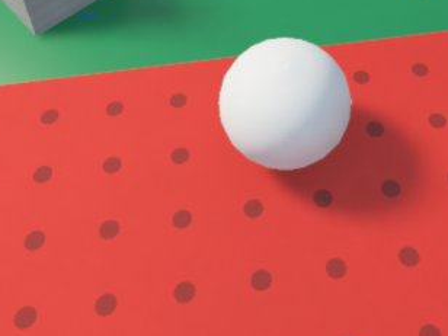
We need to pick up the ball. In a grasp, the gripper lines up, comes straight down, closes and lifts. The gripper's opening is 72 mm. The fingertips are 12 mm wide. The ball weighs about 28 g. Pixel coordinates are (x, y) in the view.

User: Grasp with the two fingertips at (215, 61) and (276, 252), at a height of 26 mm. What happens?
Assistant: A finger catches its edge, and pushes it aside.
